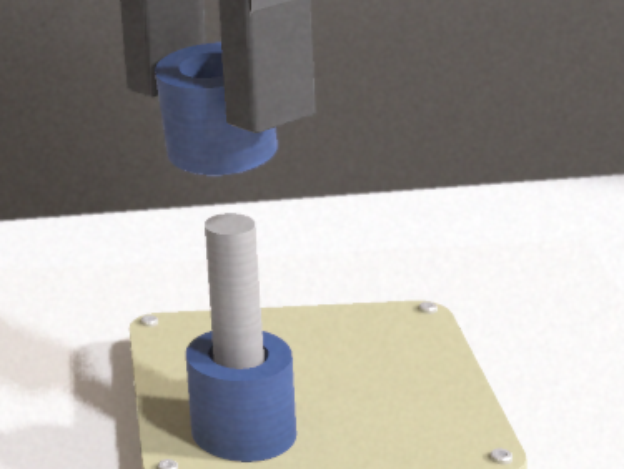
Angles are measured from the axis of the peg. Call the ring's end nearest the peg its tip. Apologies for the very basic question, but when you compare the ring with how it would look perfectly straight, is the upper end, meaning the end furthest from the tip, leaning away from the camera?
No

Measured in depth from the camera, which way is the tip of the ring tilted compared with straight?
Away from the camera

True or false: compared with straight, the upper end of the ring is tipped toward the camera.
True

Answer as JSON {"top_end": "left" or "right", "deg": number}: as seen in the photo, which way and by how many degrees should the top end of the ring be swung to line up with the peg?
{"top_end": "right", "deg": 3}

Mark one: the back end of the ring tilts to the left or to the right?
left

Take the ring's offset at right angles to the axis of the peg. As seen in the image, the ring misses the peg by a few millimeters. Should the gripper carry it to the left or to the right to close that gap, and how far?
To the right, 0.6 mm

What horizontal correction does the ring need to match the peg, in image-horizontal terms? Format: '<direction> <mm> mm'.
right 0.6 mm

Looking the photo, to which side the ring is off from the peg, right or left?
Left
